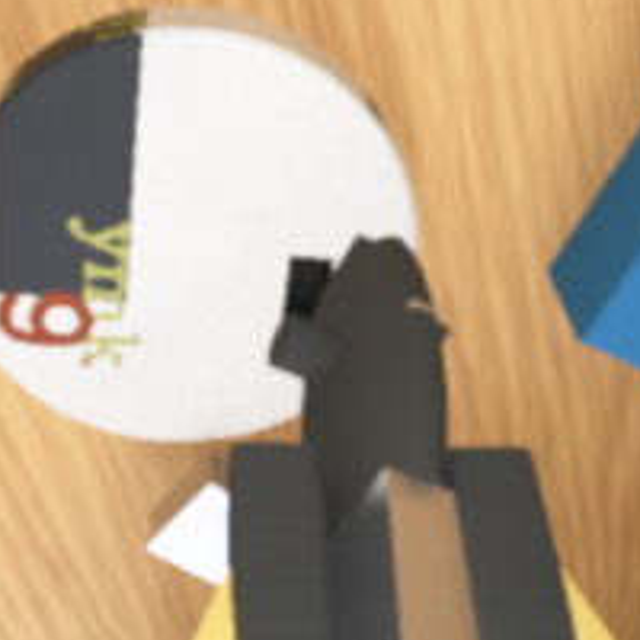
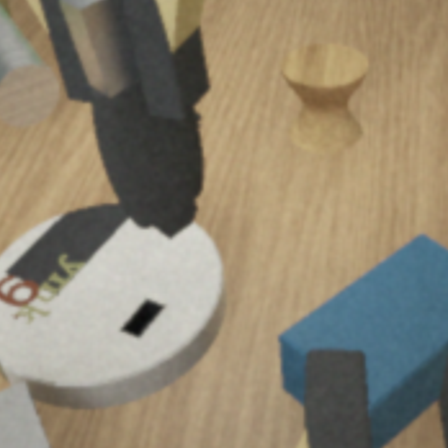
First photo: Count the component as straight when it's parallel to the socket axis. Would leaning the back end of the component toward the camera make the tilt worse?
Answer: No
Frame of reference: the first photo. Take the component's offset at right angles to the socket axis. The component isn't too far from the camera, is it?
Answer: No, it isn't.
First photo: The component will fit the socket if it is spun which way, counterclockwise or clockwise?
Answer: counterclockwise
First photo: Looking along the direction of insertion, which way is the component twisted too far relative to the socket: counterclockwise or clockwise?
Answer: clockwise
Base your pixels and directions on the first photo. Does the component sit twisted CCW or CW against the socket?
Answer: It sits twisted 20° CW.
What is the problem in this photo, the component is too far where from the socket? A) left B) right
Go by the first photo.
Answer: B
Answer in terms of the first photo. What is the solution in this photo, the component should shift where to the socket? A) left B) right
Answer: A
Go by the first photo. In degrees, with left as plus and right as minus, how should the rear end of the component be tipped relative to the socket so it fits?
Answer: -4°
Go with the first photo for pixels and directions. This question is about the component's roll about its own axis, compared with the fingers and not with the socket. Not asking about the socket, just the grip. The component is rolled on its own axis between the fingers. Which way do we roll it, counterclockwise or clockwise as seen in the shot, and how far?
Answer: Counterclockwise, 23°
